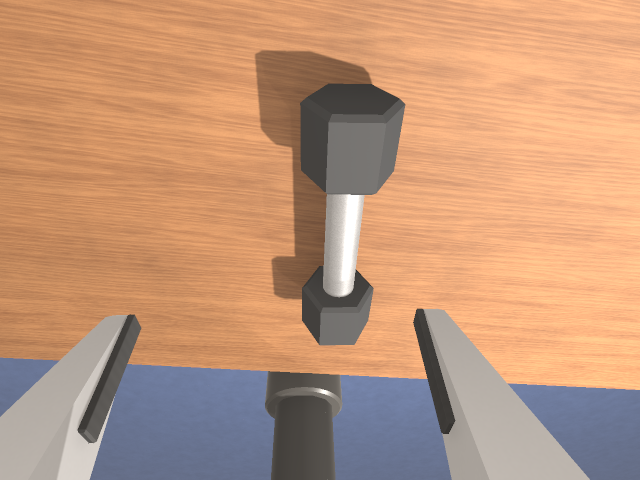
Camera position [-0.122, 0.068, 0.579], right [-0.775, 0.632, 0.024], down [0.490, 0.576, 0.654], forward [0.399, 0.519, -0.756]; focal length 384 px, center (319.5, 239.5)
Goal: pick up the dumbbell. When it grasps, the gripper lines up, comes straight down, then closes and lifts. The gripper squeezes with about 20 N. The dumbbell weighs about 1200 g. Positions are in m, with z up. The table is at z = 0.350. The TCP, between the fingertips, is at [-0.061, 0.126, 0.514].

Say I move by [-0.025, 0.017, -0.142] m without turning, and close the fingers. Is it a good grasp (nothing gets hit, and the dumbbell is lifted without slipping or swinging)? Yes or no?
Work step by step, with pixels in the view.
Open fingertips: [280, 103] and [416, 102]
Their height above the table: 0.022 m
Way in: clear.
The fingers overlap it by 0.027 m from their tips.
Width at the pads: 0.056 m
Once gripped, the pads press on it head-on.
Weight: about 1200 g
Center of mass: [342, 236], 0.093 m horizontally from the middle of where it's gripped
That's more twist than the pads can resist.
Answer: No

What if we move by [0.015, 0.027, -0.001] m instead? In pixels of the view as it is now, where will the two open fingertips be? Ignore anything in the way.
[187, 375] and [416, 370]

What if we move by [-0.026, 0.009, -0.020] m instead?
[241, 245] and [492, 241]

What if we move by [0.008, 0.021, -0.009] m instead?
[191, 339] and [420, 334]

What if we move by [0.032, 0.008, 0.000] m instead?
[99, 374] and [336, 368]
